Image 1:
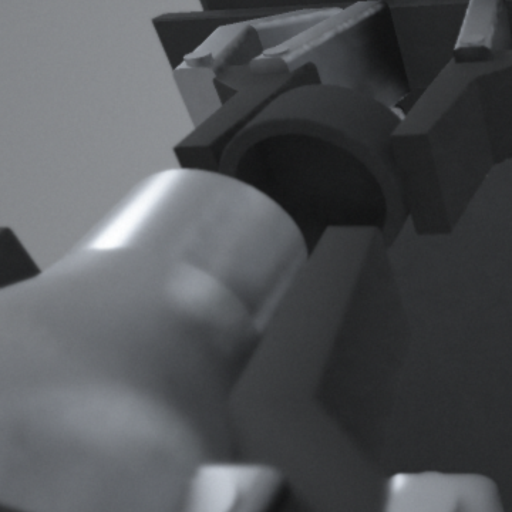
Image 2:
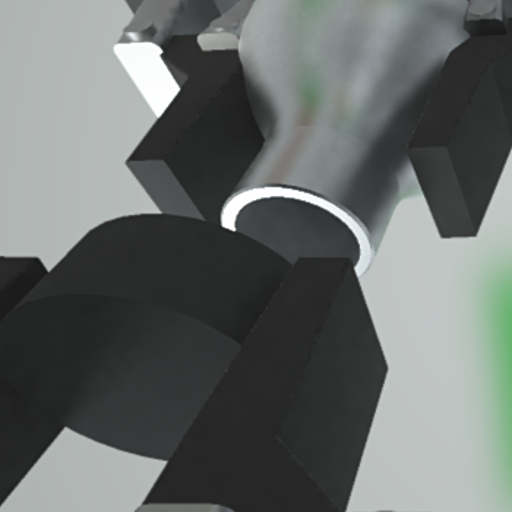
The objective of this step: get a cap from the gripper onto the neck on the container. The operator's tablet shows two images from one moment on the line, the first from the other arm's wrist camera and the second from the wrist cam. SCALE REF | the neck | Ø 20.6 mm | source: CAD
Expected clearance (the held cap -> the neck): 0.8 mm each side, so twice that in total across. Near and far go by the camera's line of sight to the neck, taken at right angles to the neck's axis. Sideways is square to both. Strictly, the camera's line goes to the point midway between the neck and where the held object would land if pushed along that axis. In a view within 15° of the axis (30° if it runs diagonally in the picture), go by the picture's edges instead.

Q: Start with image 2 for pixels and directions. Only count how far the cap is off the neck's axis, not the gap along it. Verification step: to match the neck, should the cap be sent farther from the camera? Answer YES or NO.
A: YES
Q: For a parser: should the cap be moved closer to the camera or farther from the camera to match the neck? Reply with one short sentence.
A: It should be moved farther from the camera.
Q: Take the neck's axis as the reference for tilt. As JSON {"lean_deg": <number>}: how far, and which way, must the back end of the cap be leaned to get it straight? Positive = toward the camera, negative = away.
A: {"lean_deg": -3}
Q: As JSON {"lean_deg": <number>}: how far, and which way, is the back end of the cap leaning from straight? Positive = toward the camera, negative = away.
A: {"lean_deg": 3}
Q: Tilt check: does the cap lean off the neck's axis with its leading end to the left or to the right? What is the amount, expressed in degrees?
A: 3° right
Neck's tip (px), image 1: [219, 237]
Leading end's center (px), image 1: [311, 199]
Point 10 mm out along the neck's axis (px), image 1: [257, 187]
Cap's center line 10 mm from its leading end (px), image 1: [337, 165]
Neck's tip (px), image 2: [298, 240]
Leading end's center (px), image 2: [207, 304]
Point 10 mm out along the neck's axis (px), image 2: [269, 294]
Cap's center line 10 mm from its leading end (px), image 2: [158, 374]
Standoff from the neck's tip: 19.4 mm
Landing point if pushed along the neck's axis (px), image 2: [275, 191]
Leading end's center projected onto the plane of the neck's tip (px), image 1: [251, 291]
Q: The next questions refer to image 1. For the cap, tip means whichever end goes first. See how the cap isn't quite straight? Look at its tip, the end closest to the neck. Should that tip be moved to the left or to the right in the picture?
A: Right
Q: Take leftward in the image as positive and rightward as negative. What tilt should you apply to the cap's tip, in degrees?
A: -3°
